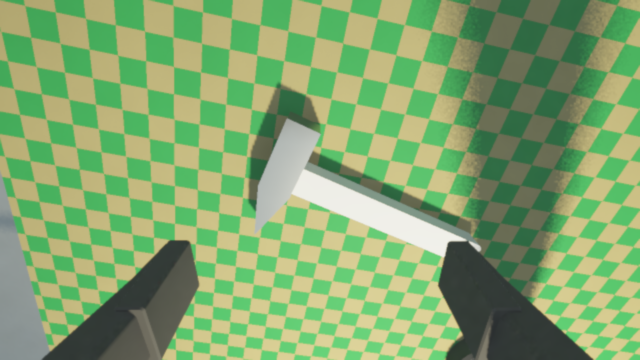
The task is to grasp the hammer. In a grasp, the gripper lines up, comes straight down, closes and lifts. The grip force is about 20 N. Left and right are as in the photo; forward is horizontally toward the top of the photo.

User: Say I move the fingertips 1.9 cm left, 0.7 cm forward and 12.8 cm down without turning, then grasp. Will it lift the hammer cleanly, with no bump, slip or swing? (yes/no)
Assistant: yes

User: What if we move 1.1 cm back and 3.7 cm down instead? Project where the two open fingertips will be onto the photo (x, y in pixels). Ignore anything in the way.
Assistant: (228, 231) and (409, 231)
